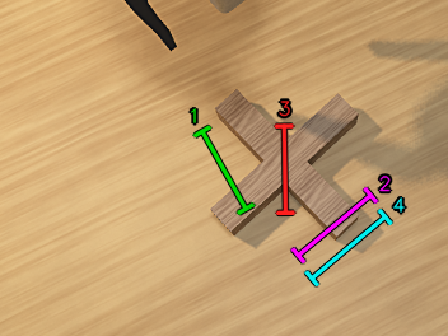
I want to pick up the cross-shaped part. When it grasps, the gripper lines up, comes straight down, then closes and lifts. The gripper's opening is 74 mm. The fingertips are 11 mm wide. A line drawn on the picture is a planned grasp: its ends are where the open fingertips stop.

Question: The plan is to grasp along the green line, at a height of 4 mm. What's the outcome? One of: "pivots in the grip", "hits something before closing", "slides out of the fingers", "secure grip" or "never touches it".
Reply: hits something before closing
